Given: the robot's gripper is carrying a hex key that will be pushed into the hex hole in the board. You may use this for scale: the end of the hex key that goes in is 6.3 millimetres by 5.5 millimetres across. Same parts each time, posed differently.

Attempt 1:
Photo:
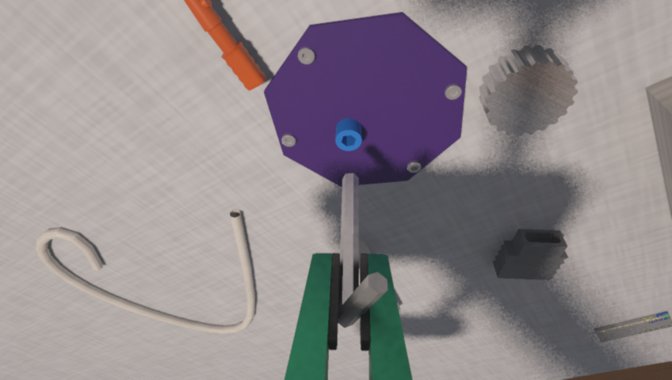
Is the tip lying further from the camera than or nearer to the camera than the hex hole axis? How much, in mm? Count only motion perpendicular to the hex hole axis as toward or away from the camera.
1.8 mm further
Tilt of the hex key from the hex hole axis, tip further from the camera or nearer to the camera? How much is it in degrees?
2 degrees nearer
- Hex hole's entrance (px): (348,140)
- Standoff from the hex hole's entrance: 21.6 mm

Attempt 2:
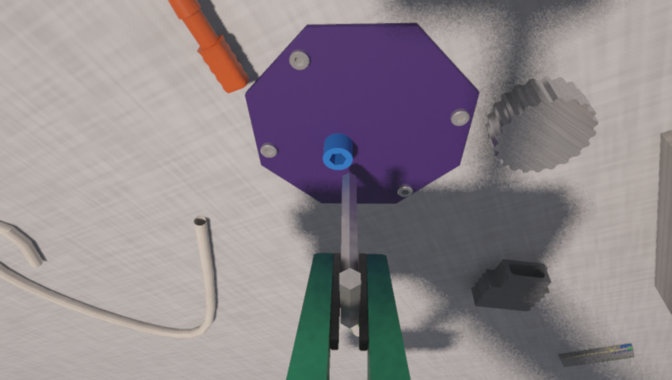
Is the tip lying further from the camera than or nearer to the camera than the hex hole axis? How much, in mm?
9.4 mm further
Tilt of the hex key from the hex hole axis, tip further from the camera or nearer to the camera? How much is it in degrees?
0 degrees
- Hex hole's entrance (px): (337,159)
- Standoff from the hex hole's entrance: 0.5 mm

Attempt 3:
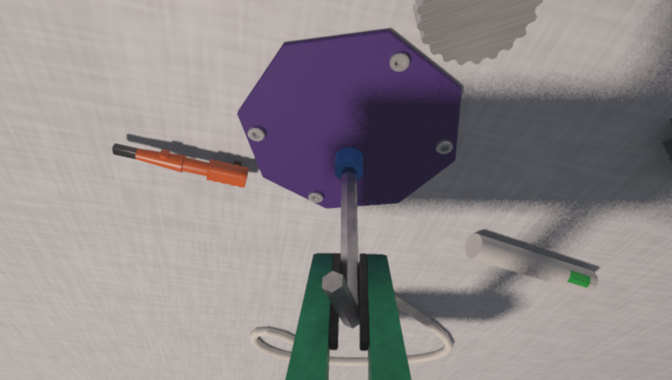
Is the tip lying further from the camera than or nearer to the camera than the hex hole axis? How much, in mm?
0.1 mm further
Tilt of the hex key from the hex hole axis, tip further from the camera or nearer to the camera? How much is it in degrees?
1 degree nearer
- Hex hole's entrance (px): (349,172)
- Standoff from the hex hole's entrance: 2.5 mm

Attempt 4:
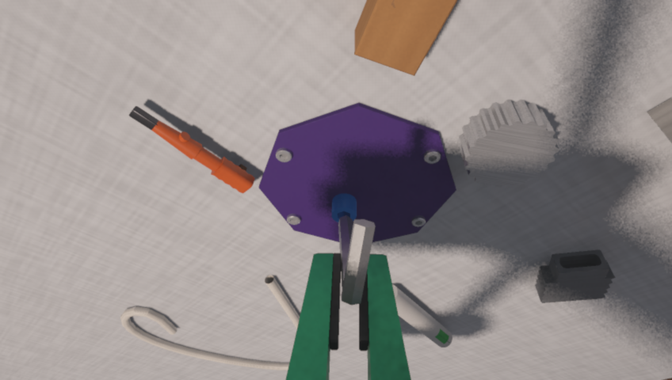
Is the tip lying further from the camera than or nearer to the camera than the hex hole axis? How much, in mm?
7.6 mm nearer
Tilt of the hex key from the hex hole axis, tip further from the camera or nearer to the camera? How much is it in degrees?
32 degrees further
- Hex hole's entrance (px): (343,215)
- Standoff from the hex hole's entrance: 9.6 mm

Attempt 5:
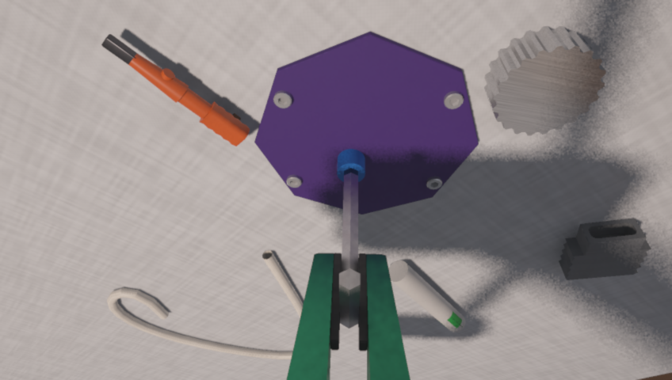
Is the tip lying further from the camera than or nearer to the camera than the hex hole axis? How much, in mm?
0.0 mm
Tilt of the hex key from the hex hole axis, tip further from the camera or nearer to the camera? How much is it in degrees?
0 degrees
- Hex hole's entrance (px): (351,173)
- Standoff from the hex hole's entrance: 2.3 mm

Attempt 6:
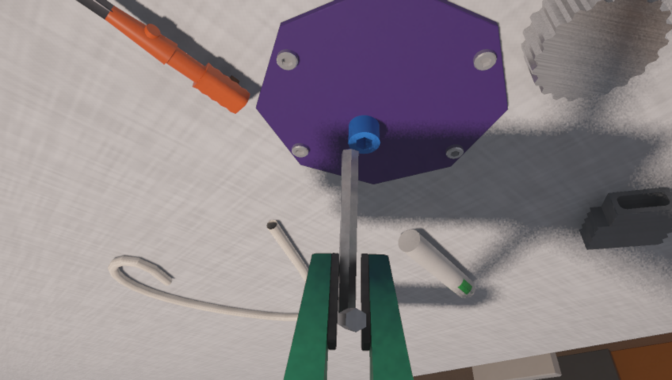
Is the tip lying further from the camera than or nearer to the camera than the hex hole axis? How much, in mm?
1.4 mm further
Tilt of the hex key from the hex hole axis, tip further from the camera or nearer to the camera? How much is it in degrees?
19 degrees nearer
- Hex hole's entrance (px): (364,143)
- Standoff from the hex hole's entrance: 2.6 mm

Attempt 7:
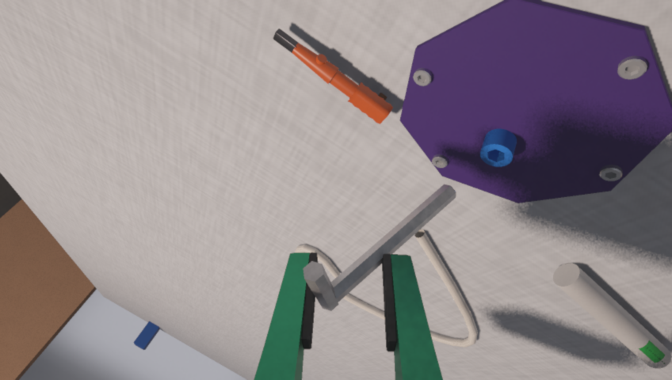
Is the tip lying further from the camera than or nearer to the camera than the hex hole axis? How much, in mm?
3.0 mm further
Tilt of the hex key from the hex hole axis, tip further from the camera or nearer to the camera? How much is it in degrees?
7 degrees nearer
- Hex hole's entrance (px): (496,155)
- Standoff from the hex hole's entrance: 19.4 mm

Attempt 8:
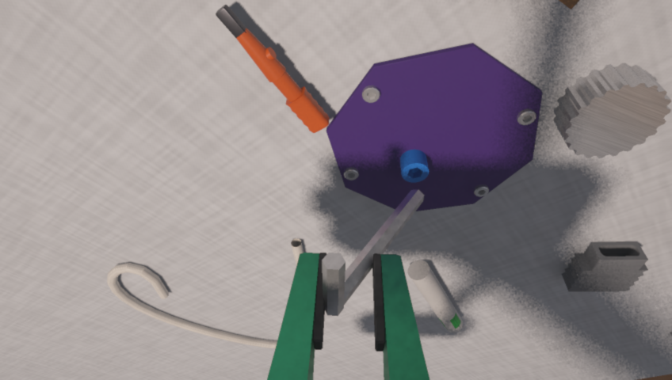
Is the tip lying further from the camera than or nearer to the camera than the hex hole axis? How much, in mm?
2.6 mm nearer
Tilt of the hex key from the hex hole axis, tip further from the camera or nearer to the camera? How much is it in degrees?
13 degrees further
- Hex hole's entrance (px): (415,173)
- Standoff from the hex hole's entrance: 14.8 mm
